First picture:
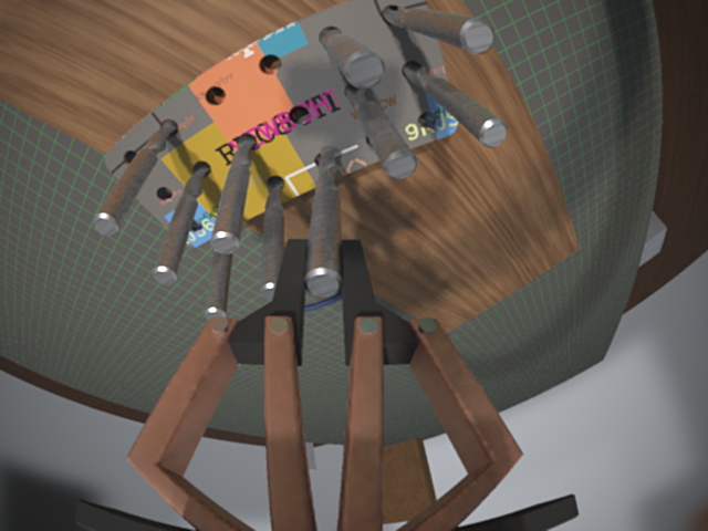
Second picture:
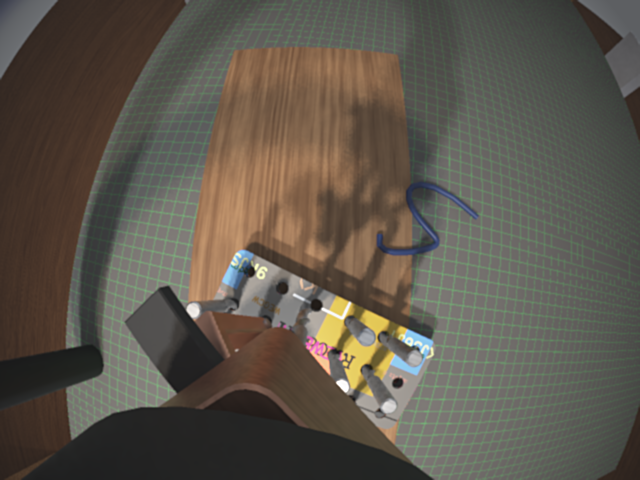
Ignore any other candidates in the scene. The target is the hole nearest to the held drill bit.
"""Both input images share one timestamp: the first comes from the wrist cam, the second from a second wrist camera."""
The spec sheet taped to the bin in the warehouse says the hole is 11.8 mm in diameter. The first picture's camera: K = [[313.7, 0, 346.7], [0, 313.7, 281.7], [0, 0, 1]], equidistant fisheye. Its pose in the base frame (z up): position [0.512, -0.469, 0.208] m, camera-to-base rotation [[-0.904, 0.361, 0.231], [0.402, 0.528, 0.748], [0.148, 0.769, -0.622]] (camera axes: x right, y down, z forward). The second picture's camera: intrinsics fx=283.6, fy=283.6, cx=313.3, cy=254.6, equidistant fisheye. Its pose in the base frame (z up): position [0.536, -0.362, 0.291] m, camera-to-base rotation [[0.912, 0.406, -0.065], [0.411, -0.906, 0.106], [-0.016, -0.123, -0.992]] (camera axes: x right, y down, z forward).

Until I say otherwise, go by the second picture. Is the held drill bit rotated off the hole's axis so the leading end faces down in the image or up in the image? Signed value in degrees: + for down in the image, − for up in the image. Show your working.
Leading end at [306, 308]
50 mm back along its center line: [301, 325]
If it were straight, that would be at [303, 312]
The difference has a component of 12.5 px down in the image
At about 1.34 px/mm, that's 12.5 / 1.34 = 9.3 mm
Its tail end leans asin(9.3 / 50) = 11° that way, so its leading end points up in the image
Answer: -11
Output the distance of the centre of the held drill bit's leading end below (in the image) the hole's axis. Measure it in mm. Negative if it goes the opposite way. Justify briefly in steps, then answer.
Leading end at [306, 308], hole at [316, 305]
Gap along the axis ≈ 2.2 mm
Pushed straight in, it lands at [306, 308]
Its miss has a component of 2.9 px down in the image
Scale that way ≈ 1.08 px/mm
Offset = 2.9 / 1.08 = 2.7 mm
Answer: 2.7
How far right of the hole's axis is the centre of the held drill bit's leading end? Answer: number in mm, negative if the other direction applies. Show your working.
Leading end at [306, 308], hole at [316, 305]
Gap along the axis ≈ 2.2 mm
Pushed straight in, it lands at [306, 308]
Its miss has a component of 9.8 px left
Scale that way ≈ 1.09 px/mm
Offset = 9.8 / 1.09 = 9.0 mm
Answer: -9.0
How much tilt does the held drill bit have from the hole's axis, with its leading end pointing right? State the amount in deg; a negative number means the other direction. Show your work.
Leading end at [306, 308]
50 mm back along its center line: [301, 325]
If it were straight, that would be at [303, 312]
The difference has a component of 2.0 px left
At about 1.36 px/mm, that's 2.0 / 1.36 = 1.5 mm
Its tail end leans asin(1.5 / 50) = 2° that way, so its leading end points right
Answer: 2
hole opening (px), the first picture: [324, 160]
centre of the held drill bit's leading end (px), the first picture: [330, 150]
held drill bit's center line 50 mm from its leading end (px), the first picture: [328, 183]
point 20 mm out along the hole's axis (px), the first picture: [327, 176]
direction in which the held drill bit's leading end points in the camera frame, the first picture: [-0.03, -0.68, 0.74]
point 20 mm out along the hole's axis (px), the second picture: [316, 306]
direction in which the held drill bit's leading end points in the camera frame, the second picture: [0.04, -0.06, 1.00]
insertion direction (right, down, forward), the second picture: [0.02, 0.12, 0.99]
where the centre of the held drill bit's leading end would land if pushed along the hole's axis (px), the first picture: [329, 148]
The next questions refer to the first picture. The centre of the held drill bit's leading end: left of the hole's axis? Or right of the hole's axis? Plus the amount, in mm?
right, 5.2 mm
